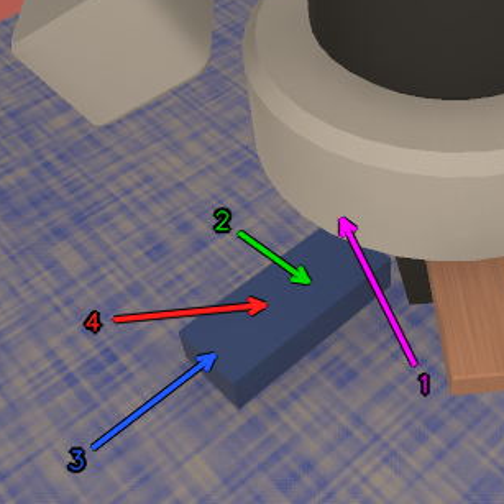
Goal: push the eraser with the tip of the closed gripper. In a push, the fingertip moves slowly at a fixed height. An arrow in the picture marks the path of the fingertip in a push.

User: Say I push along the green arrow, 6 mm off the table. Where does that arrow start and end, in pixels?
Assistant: From [240, 233] to [307, 281]

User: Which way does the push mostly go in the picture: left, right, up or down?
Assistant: right

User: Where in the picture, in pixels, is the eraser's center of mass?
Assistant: [290, 307]

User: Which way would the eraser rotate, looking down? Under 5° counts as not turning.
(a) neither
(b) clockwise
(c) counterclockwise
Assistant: b
